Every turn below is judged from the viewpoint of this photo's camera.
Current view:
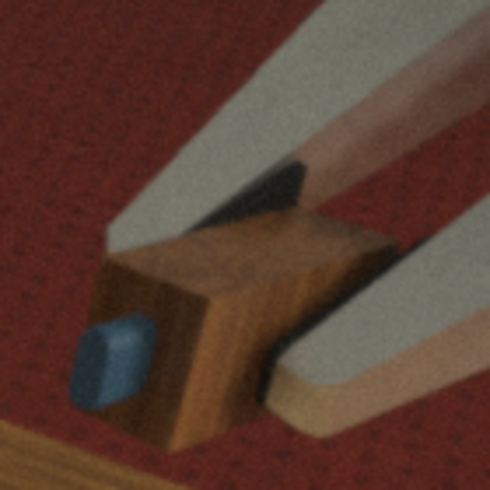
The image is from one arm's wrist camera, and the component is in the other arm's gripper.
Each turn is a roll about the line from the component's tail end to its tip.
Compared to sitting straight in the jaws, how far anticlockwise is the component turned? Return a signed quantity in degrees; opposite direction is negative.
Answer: 12
